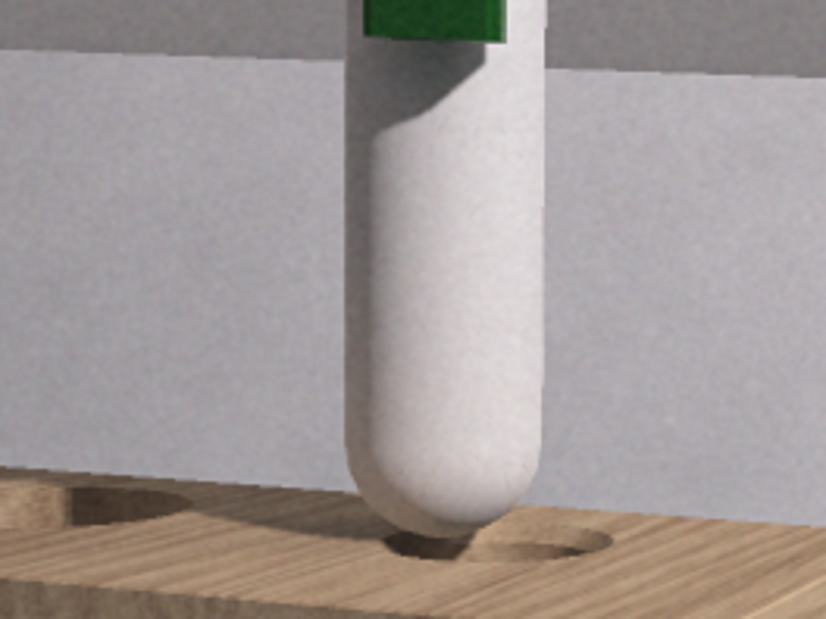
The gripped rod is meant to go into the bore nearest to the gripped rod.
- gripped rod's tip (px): [443, 534]
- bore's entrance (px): [497, 541]
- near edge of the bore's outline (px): [498, 559]
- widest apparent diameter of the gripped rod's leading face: 39 px
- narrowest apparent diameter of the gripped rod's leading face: 6 px
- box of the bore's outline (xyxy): [397, 525, 595, 559]
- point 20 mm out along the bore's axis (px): [498, 362]
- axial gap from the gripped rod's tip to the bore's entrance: 0 mm
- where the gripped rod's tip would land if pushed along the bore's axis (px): [443, 535]
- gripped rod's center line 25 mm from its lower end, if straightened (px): [444, 311]

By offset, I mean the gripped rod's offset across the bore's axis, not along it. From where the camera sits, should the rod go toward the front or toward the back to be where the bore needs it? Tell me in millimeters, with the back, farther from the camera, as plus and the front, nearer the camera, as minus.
-4 mm

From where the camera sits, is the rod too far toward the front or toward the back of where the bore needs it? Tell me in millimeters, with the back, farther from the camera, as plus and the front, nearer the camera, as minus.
+4 mm

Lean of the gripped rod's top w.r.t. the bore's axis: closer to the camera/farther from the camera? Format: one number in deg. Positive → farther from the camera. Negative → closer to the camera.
+1

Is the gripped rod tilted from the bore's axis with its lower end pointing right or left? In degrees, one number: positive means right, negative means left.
0
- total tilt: 1°
